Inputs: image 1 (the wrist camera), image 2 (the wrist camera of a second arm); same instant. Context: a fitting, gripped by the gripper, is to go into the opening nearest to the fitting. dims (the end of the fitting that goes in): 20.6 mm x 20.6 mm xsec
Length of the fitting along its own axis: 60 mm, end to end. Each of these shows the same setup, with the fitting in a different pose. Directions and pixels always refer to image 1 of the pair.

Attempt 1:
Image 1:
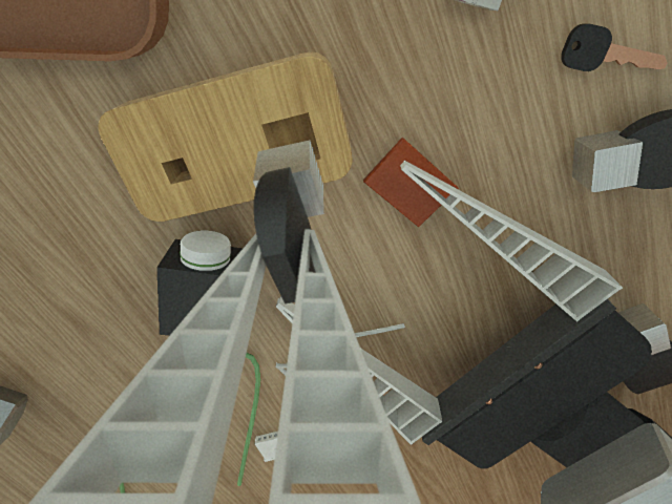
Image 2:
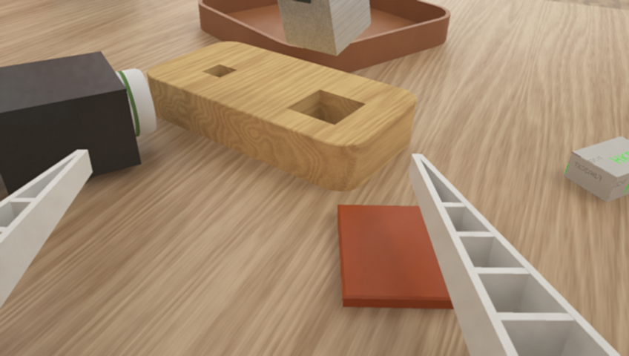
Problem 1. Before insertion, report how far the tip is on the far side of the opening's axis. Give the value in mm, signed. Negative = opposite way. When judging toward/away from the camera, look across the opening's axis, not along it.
1

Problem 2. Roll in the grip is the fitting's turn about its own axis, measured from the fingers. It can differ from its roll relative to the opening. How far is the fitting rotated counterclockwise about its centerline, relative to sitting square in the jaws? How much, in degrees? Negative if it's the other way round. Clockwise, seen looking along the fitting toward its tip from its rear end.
14

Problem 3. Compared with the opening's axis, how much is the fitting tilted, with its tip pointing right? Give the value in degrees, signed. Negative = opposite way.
-6

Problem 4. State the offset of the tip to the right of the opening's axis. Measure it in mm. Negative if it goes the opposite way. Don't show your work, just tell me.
3

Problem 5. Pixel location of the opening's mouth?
(291, 142)

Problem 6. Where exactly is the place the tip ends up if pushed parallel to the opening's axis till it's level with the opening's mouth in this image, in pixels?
(296, 146)

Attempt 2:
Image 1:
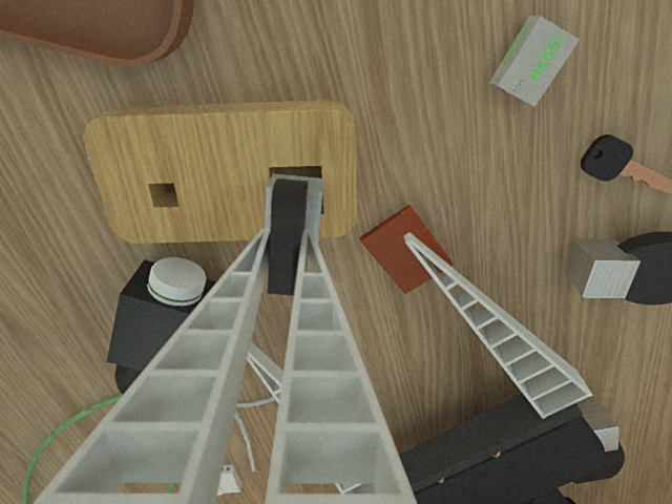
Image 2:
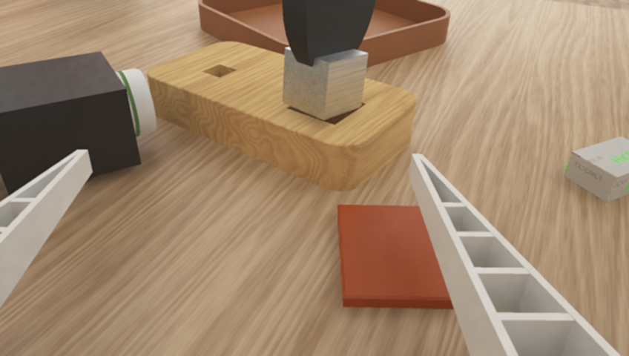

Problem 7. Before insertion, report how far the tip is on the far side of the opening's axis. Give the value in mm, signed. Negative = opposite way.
3

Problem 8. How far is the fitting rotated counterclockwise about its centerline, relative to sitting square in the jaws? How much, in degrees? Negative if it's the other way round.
-5

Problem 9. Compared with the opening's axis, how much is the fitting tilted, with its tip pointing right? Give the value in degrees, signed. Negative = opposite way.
1

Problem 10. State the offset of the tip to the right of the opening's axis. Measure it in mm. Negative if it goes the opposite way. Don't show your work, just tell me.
1

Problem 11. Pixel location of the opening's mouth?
(297, 191)

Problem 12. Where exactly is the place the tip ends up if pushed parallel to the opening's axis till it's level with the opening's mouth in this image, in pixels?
(297, 198)

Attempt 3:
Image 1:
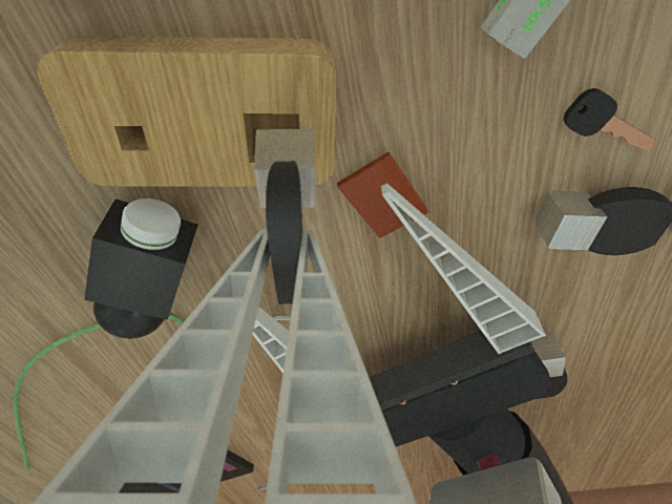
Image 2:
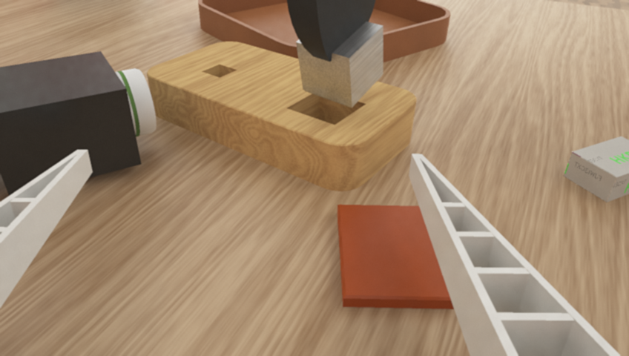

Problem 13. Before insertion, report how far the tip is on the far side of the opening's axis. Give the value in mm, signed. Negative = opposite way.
-2

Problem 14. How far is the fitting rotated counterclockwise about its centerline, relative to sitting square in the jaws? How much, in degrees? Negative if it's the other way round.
-1

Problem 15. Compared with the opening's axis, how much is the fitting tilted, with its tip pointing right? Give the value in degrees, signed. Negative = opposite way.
-5

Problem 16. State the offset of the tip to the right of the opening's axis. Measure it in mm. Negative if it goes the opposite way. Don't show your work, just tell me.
6

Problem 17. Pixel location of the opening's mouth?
(273, 139)

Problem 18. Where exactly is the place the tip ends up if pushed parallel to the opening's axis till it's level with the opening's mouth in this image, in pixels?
(287, 136)

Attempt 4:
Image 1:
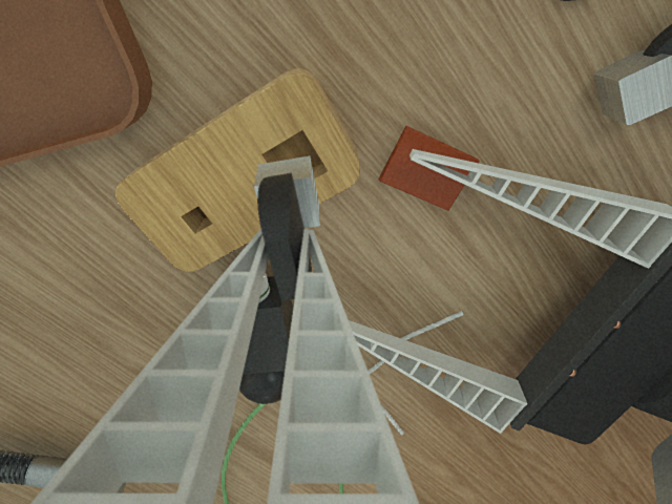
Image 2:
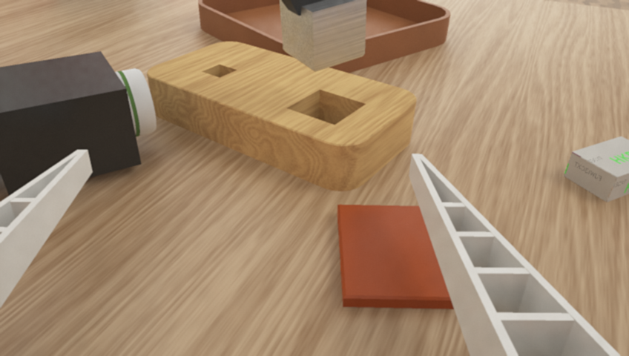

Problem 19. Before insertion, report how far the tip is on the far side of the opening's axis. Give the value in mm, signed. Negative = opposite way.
2

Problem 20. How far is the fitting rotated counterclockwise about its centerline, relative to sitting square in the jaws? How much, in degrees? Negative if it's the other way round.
10

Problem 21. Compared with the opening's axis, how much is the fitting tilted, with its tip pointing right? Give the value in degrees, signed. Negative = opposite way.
-4

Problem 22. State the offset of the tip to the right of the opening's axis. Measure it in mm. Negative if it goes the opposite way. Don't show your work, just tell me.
0

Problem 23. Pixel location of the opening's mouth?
(295, 162)

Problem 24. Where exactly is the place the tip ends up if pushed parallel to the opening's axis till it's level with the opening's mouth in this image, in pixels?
(293, 166)

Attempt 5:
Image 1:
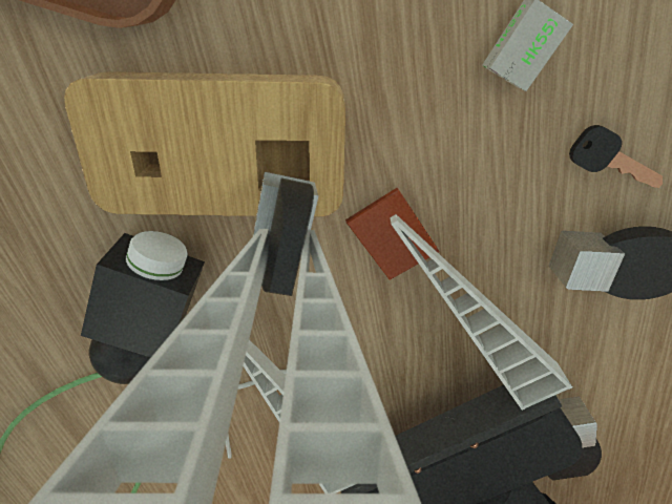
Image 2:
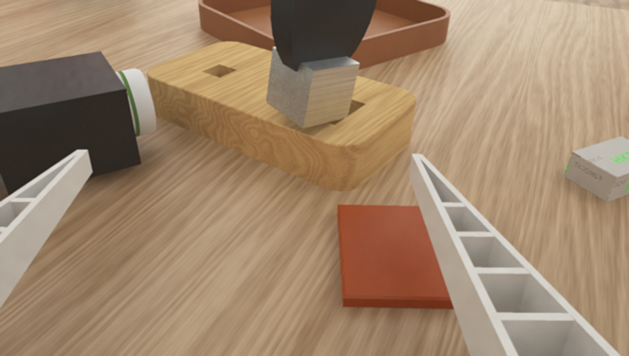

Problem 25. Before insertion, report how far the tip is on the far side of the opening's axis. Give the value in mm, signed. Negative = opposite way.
13

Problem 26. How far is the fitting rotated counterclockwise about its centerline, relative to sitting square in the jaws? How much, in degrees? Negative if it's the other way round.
-13

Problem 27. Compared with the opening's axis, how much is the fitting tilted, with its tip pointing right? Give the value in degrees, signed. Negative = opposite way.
-4

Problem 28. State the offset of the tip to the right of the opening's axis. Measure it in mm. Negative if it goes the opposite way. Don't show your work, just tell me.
4

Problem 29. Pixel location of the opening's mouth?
(283, 166)

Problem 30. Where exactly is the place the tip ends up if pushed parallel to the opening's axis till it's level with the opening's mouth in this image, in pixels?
(285, 197)

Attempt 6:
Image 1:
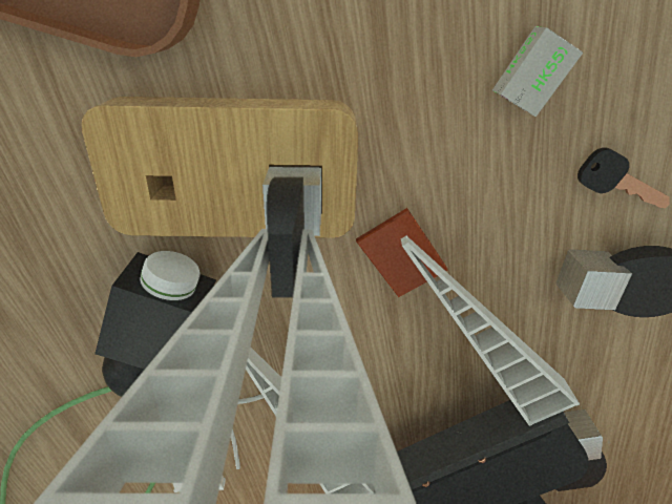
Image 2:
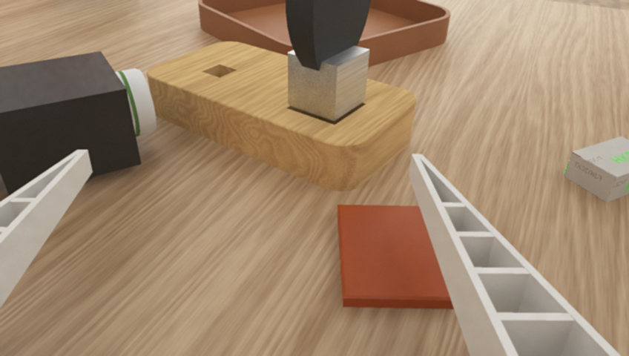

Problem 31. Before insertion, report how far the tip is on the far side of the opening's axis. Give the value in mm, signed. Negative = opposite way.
0

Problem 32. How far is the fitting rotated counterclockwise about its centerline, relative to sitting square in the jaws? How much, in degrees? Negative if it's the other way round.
0

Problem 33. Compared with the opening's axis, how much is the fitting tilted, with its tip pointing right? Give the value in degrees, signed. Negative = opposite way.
0

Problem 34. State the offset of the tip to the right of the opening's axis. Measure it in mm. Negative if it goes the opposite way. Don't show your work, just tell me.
0

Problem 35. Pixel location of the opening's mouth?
(296, 189)

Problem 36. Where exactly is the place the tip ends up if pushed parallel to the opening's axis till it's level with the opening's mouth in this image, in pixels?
(296, 189)
